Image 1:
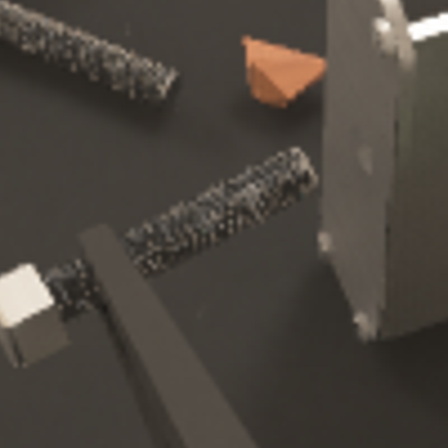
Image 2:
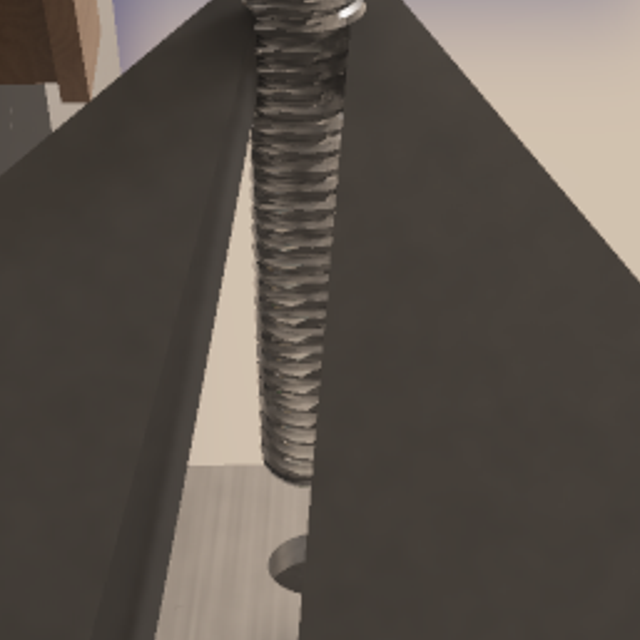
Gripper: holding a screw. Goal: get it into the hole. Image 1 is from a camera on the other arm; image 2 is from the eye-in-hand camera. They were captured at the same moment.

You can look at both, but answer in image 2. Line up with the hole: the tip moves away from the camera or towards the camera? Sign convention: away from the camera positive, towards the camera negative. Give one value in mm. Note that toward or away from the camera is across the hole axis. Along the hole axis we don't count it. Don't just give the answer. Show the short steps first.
Image 2: tip at x=314, y=455, hole at x=323, y=562
Image 1: tip at x=304, y=169, hole at x=361, y=146
Let g be the gap along the axis, d the offset away from image 2's camera, and s the offset to the right in image 2
s ≈ -0.6 mm
In image 2 it looks 9.4 mm out along the axis: 0.84 g + 0.55 d = 9.4
In image 1 it looks 0.9 mm across the axis (down is positive): -0.84 d - 0.54 s = 0.9
Solving: g = 11.6 mm, d = -0.7 mm
=> 0.7

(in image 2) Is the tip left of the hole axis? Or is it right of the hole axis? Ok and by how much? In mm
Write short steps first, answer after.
Tip at x=314, y=455, hole at x=323, y=562
Gap along the axis ≈ 11.7 mm
Pushed straight in, it lands at x=317, y=567
Its miss has a component of 6.0 px left
Scale that way ≈ 10.64 px/mm
Offset = 6.0 / 10.64 = 0.6 mm
=> Left, 0.6 mm

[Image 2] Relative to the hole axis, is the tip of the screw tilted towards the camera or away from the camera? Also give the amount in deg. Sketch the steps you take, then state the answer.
If it were straight, the screw would be seen about 60° from end-on
It's seen about 50° from end-on
Its rear end leans 60 - 50 = 10° towards the camera, so its tip points away from the camera
=> Away, 10 degrees
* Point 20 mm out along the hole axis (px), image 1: x=262, y=177
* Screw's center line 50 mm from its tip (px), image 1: x=66, y=293
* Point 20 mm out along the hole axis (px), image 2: x=319, y=369
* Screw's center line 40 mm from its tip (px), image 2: x=305, y=66
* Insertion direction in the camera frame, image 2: [0.01, 0.97, 0.25]
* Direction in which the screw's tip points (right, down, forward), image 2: [0.00, 0.90, 0.43]
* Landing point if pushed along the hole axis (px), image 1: x=362, y=150
